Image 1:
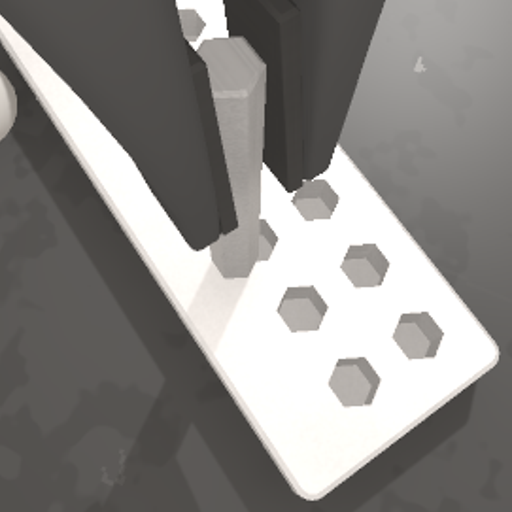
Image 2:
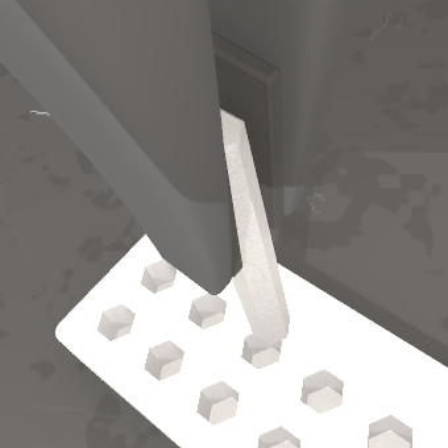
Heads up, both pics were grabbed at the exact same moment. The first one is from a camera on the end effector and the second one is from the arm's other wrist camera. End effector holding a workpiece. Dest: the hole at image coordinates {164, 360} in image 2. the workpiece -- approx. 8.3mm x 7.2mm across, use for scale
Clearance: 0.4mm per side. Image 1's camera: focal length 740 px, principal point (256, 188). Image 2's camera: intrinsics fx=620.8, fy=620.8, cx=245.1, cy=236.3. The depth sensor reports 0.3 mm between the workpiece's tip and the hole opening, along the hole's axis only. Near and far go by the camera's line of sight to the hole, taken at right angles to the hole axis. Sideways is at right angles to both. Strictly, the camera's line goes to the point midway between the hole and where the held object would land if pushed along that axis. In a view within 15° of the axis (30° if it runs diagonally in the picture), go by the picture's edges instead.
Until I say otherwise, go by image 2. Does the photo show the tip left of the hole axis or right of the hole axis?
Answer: Right
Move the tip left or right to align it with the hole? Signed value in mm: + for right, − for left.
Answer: -22.6
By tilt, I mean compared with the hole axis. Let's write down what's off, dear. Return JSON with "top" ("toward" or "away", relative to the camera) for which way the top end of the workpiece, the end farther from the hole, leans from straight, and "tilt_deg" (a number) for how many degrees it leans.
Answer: {"top": "toward", "tilt_deg": 3}
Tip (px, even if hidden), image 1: (235, 259)
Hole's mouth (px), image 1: (365, 265)
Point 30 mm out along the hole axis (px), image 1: (398, 210)
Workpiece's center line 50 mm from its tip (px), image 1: (228, 123)
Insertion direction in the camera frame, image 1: [-0.02, 0.36, 0.93]
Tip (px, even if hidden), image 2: (271, 327)
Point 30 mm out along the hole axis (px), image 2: (113, 292)
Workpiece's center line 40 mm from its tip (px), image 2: (240, 226)
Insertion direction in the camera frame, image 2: [0.17, 0.54, 0.82]
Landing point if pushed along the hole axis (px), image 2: (272, 327)
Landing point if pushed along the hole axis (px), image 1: (235, 259)
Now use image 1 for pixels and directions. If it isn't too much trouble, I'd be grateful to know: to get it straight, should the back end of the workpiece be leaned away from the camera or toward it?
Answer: Toward
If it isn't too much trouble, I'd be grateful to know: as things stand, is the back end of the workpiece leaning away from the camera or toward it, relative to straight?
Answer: Away
